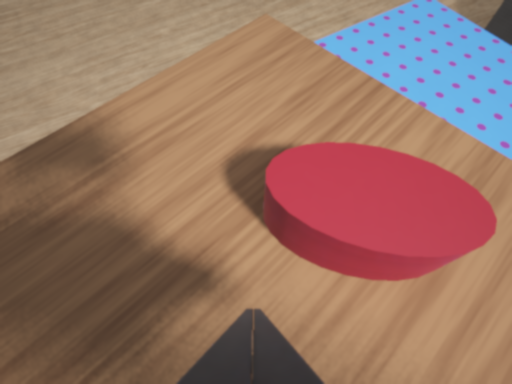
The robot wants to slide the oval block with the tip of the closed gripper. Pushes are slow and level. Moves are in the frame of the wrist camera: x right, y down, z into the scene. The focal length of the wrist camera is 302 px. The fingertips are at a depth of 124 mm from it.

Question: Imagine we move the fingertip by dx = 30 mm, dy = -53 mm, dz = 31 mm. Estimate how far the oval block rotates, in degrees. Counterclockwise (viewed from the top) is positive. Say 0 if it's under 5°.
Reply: -19
